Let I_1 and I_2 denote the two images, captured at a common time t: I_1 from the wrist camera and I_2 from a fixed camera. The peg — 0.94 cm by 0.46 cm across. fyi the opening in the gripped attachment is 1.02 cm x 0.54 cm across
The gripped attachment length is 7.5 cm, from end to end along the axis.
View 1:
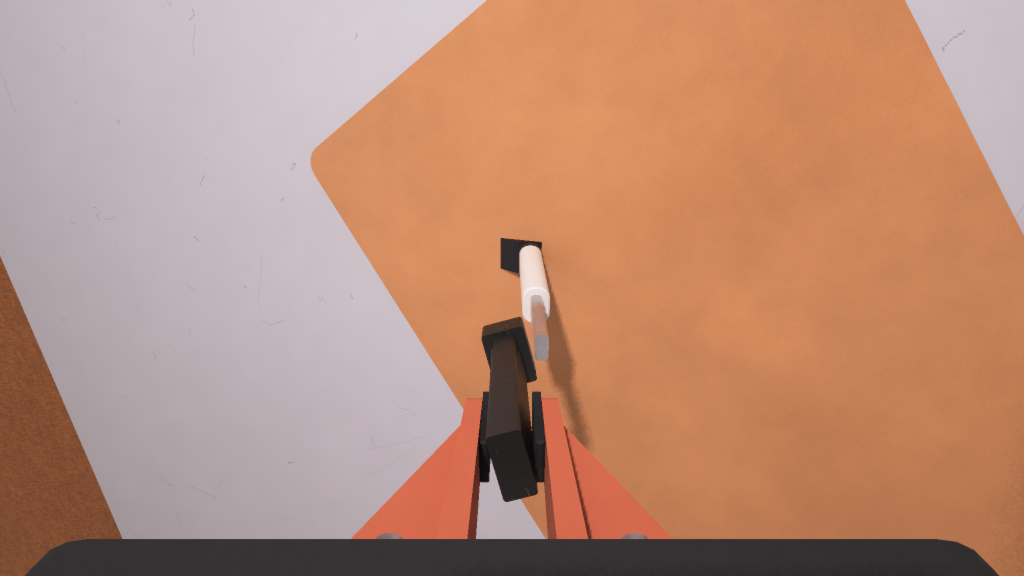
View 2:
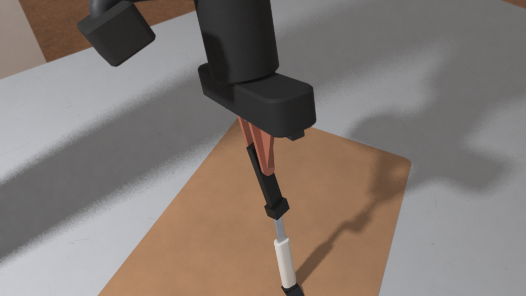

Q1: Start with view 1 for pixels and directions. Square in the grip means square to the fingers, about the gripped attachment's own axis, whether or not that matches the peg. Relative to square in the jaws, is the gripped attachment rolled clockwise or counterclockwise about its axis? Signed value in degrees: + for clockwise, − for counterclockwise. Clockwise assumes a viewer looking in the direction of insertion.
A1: -15

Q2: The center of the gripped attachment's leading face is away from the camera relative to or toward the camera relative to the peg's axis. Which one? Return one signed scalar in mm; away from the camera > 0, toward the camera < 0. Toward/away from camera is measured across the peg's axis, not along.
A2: -3.6

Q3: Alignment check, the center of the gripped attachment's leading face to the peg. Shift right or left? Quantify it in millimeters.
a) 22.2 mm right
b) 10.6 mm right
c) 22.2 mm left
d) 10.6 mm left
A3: b

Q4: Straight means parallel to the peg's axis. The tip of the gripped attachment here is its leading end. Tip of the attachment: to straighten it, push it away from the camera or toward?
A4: Toward

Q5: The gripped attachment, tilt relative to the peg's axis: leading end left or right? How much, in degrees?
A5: Left, 1°

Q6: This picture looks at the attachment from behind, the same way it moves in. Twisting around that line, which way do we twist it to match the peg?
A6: Clockwise.
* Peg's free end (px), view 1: [541, 348]
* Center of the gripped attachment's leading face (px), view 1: [509, 346]
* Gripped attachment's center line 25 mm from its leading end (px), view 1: [509, 374]
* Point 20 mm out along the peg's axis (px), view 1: [545, 377]
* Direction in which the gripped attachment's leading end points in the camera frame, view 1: [-0.01, -0.21, 0.98]
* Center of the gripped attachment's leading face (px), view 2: [278, 212]
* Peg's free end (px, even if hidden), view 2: [275, 209]
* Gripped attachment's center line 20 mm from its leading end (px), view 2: [272, 195]
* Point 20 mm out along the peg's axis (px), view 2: [272, 192]
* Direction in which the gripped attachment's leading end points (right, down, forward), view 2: [0.28, 0.82, 0.50]
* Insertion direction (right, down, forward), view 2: [0.16, 0.87, 0.46]
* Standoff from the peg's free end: 4.8 mm
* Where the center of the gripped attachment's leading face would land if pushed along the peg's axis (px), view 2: [279, 216]
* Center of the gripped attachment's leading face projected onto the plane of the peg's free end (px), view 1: [509, 340]
